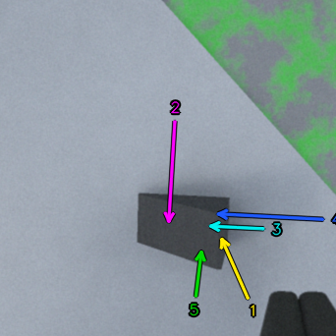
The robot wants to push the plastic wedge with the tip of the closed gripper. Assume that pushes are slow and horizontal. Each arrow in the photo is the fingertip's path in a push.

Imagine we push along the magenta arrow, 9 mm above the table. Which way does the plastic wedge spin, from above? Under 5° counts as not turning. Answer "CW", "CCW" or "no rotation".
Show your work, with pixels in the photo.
The push goes from (174, 121) to (168, 221).
In the photo, it goes mostly down.
The center of mass is at (192, 226).
The push's line passes left of the center of mass.
Pushing down, left of the center of mass, turns it counterclockwise.
Answer: CCW
